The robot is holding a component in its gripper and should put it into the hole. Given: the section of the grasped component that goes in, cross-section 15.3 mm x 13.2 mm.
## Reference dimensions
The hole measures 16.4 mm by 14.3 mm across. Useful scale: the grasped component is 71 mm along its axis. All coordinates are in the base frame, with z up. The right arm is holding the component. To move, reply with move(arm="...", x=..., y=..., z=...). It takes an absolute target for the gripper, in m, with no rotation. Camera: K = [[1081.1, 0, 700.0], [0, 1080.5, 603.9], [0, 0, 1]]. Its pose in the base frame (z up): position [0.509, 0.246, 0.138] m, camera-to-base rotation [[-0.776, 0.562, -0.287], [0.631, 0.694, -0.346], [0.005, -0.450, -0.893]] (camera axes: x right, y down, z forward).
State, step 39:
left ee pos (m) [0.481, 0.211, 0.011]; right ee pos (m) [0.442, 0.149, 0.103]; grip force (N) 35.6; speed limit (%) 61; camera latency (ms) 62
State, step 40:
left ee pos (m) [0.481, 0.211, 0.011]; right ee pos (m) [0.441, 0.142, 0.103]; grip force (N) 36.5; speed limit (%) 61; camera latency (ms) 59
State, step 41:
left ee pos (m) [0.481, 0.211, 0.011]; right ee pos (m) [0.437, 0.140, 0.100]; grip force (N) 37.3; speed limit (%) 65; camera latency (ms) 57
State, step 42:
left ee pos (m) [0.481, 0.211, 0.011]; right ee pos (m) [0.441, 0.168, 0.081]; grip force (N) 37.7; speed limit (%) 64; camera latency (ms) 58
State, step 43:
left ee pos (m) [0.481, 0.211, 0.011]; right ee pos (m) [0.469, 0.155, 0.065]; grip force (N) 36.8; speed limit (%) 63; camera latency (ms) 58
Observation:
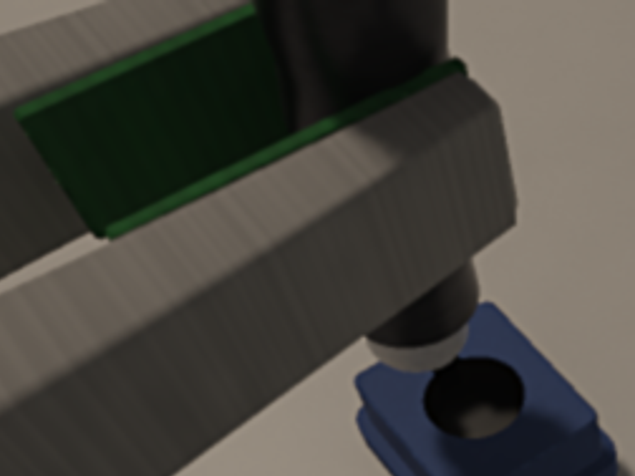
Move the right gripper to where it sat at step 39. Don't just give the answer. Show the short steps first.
Now at [0.469, 0.155, 0.065]
Move by [-0.027, -0.006, 0.038]
x: 0.469 - 0.027 = 0.442
y: 0.155 - 0.006 = 0.149
z: 0.065 + 0.038 = 0.103
Answer: move(arm="right", x=0.442, y=0.149, z=0.103)
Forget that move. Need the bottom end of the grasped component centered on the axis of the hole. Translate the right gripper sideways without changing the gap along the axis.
move(arm="right", x=0.465, y=0.159, z=0.065)
